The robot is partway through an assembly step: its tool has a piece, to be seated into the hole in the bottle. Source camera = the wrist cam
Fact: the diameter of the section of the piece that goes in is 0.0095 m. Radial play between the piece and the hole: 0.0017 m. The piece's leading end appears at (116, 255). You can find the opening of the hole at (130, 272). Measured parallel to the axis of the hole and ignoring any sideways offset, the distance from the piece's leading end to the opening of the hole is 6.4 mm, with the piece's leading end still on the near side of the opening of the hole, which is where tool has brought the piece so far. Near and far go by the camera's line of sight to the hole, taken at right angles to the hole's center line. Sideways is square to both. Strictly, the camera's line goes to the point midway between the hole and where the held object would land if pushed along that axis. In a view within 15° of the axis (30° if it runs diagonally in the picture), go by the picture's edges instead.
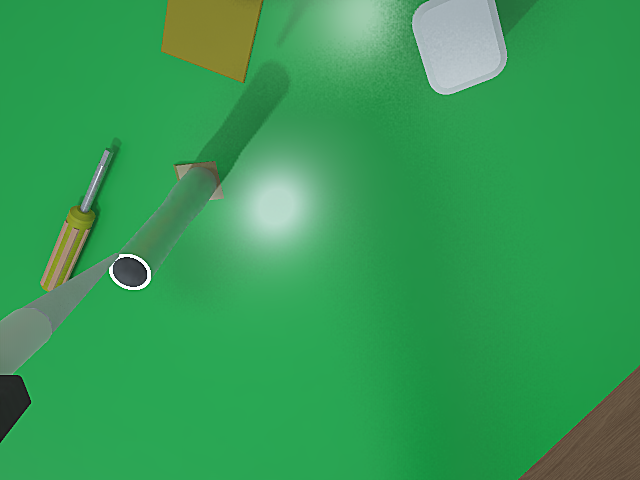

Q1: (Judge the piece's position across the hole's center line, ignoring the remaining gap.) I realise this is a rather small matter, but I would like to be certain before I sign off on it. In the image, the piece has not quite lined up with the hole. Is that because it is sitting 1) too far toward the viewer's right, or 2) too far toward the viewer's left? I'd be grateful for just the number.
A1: 2
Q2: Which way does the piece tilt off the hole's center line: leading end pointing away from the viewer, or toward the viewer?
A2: away
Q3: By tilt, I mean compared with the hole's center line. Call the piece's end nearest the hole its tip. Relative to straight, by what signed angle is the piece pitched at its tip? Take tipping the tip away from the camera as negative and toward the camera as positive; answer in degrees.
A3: -9°
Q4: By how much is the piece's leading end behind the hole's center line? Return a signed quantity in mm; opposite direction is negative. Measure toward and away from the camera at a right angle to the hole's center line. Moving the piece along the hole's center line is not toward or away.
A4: -7.5
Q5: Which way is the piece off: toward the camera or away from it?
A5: Toward the camera, 7.5 mm.
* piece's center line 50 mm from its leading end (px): (35, 322)
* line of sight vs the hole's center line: 37°
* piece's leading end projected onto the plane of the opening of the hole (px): (123, 247)
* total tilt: 10°
